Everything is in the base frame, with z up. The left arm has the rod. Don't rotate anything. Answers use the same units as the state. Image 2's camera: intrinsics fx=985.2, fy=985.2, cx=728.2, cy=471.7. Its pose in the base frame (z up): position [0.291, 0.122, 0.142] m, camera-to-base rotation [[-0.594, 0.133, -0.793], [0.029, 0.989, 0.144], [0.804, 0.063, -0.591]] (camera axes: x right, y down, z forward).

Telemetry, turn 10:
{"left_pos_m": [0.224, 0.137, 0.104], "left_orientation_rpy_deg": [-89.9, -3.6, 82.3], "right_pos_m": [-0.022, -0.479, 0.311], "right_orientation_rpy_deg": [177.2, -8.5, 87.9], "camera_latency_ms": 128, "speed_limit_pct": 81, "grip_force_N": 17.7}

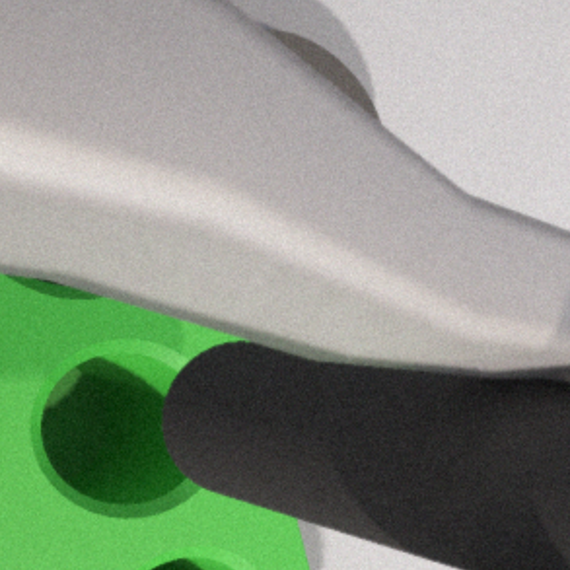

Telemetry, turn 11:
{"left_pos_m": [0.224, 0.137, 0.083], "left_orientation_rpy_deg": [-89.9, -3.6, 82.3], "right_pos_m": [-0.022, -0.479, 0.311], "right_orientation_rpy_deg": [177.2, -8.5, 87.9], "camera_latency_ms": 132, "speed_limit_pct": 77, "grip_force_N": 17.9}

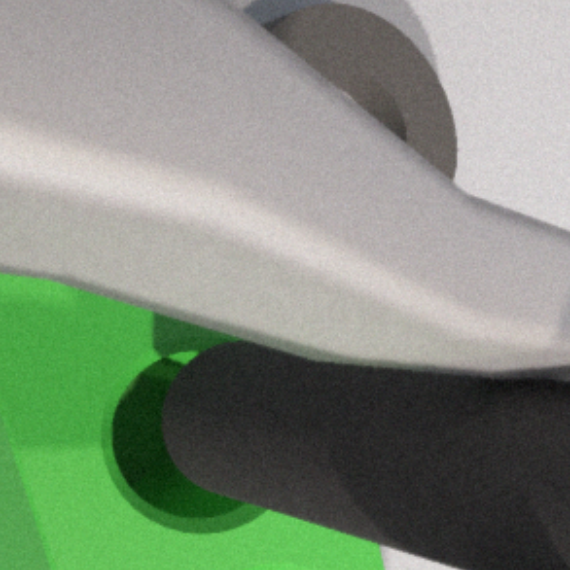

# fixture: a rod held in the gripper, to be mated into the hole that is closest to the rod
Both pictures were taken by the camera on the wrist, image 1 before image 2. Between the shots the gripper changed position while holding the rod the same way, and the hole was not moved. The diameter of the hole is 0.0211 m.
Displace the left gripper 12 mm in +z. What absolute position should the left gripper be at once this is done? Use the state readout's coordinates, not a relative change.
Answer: [0.224, 0.137, 0.095]
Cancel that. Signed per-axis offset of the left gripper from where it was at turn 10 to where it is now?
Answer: [0.000, 0.000, -0.021]
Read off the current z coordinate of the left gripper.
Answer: 0.083
